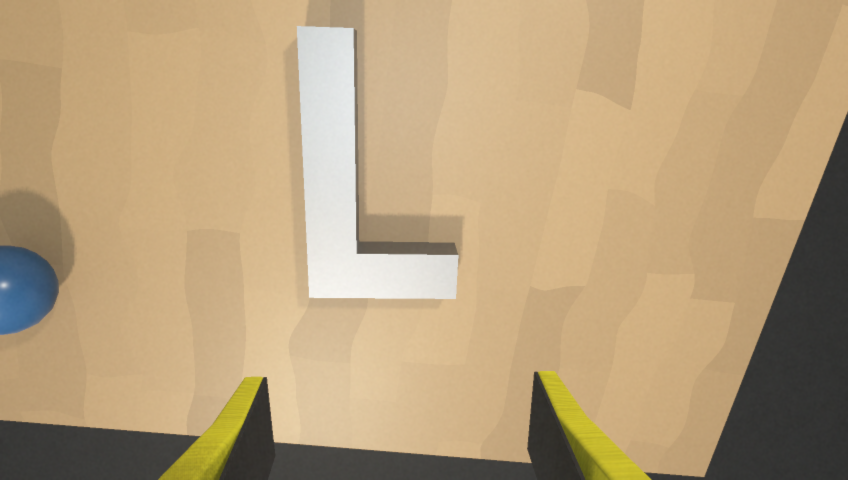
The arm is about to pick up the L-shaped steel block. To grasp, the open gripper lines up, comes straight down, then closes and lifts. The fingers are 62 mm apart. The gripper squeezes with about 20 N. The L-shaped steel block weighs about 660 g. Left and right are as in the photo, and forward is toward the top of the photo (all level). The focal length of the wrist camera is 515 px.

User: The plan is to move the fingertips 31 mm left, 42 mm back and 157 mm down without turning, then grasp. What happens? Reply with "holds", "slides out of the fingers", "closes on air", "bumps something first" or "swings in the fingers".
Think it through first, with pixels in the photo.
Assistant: Open fingertips: (288, 296) and (401, 295)
Their height above the table: 1 mm
Way in: a finger hits the L-shaped steel block at (401, 298).
Answer: bumps something first

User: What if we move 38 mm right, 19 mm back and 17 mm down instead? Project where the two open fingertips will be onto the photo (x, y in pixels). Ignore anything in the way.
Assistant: (426, 431) and (640, 426)

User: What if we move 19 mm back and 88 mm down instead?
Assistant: (326, 316) and (476, 314)
